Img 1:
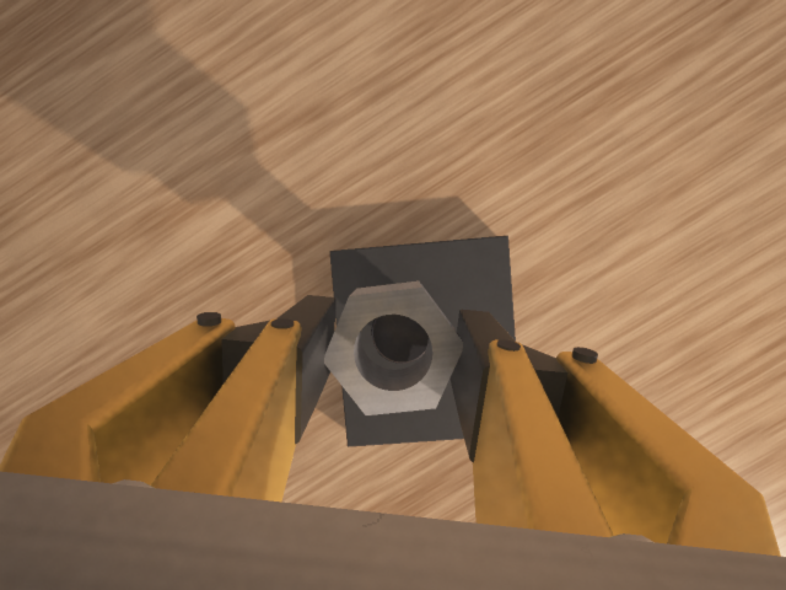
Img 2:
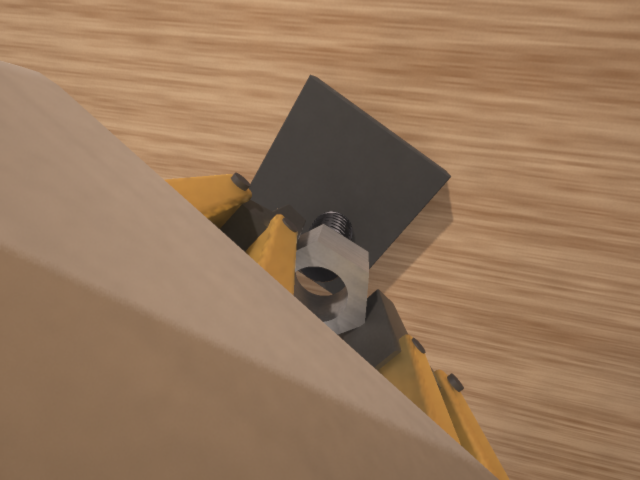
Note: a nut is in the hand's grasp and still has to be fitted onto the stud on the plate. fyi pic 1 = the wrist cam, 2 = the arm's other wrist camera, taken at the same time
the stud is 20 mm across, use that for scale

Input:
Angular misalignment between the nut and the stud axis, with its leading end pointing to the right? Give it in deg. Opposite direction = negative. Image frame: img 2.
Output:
-2
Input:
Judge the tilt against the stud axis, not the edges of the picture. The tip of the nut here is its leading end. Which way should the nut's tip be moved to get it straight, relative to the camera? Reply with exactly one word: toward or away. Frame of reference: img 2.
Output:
toward
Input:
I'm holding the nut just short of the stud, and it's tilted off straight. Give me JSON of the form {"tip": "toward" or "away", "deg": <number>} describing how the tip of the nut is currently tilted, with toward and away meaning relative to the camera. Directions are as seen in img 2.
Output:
{"tip": "away", "deg": 4}
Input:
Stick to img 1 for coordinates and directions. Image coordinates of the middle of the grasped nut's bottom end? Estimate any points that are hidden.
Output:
(394, 337)
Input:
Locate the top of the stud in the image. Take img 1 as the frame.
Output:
(402, 333)
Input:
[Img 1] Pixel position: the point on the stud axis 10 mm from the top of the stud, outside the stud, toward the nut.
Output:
(402, 338)
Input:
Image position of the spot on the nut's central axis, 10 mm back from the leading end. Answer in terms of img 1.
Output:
(393, 345)
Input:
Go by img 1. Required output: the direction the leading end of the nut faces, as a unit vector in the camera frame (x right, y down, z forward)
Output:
[0.04, -0.13, 0.99]
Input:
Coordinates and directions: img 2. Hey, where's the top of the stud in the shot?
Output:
(319, 261)
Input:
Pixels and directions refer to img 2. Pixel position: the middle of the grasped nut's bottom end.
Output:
(322, 271)
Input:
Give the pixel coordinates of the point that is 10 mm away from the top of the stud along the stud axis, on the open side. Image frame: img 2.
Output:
(314, 274)
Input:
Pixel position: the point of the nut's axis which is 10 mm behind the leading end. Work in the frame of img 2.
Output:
(318, 284)
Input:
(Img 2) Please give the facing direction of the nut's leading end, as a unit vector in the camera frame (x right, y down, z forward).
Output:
[0.14, -0.35, 0.93]
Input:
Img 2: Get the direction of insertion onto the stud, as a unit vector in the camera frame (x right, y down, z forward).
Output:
[0.20, -0.40, 0.90]
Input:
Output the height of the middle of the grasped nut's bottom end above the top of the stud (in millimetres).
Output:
5.4
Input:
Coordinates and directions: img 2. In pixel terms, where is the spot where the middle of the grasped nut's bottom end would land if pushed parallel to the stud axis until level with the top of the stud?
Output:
(324, 264)
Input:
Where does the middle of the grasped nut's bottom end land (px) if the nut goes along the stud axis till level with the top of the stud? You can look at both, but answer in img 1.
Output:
(394, 334)
